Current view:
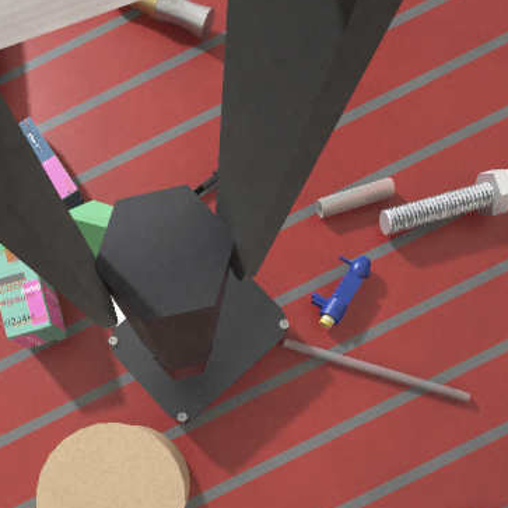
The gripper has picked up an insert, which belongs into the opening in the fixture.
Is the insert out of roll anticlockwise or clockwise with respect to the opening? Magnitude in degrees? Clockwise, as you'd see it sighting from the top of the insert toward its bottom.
0°

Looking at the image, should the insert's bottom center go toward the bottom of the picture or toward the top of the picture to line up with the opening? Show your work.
Bottom at (179, 335), opening at (183, 351)
Gap along the axis ≈ 68.9 mm
Pushed straight in, it lands at (185, 358)
Its miss has a component of 6.5 px toward the bottom of the picture
Scale that way ≈ 1.62 px/mm
Offset = 6.5 / 1.62 = 4.0 mm
Answer: Up

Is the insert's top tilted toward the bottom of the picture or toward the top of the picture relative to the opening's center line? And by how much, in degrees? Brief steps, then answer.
Bottom at (179, 335)
50 mm back along its center line: (175, 309)
If it were straight, that would be at (172, 307)
The difference has a component of 2.9 px toward the bottom of the picture
At about 2.69 px/mm, that's 2.9 / 2.69 = 1.1 mm
Its top leans asin(1.1 / 50) = 1° that way, so its bottom points toward the top of the picture
Answer: 1° down
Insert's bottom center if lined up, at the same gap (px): (176, 326)
